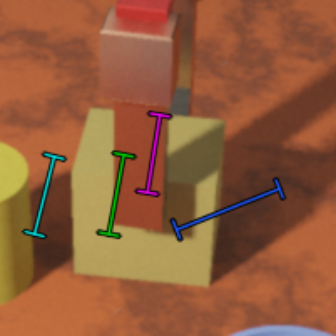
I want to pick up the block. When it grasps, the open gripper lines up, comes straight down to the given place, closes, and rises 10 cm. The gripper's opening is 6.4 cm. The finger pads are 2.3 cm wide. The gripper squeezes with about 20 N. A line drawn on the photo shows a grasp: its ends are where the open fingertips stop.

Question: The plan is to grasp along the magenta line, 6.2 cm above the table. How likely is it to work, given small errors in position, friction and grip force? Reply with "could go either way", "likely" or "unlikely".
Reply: likely
